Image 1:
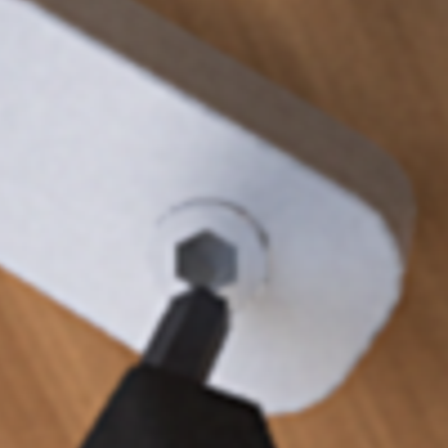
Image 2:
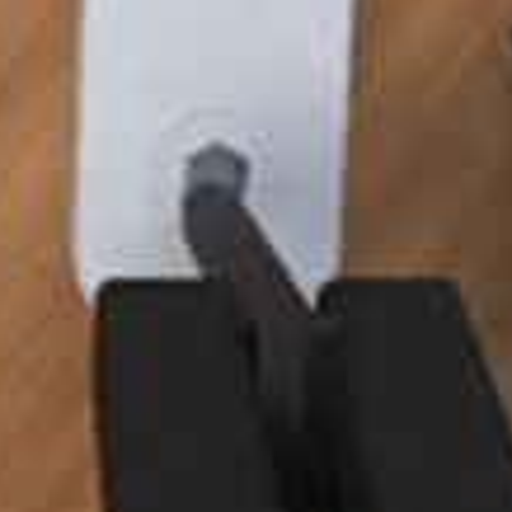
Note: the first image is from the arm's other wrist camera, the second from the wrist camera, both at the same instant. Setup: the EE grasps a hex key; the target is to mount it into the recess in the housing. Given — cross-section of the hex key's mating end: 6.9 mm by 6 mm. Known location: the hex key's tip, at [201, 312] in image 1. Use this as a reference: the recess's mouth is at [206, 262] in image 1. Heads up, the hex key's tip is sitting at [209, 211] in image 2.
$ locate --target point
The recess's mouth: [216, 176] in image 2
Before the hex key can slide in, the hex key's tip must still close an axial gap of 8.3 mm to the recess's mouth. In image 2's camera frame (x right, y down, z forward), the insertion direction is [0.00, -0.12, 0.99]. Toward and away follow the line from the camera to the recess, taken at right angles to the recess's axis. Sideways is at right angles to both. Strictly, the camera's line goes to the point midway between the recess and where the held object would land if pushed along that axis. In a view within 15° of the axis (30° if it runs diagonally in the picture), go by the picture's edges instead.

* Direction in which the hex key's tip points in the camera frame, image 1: [0.36, -0.34, 0.87]
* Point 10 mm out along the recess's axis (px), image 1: [188, 295]
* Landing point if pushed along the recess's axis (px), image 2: [199, 195]
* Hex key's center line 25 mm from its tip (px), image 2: [242, 272]
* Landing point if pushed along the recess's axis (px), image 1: [215, 285]
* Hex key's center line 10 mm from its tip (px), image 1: [183, 350]

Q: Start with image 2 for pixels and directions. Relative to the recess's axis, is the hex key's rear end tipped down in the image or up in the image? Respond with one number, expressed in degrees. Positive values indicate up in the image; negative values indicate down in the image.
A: -1

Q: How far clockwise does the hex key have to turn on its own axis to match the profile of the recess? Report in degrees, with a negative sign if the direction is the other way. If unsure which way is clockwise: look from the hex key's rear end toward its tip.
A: 2

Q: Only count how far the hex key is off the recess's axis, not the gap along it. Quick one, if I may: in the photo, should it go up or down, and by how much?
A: Up, 2.0 mm

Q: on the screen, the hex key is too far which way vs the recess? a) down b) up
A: a

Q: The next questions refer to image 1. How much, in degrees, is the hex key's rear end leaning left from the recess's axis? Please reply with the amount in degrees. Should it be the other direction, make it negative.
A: -1

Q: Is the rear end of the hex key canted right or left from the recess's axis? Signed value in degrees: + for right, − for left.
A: 1
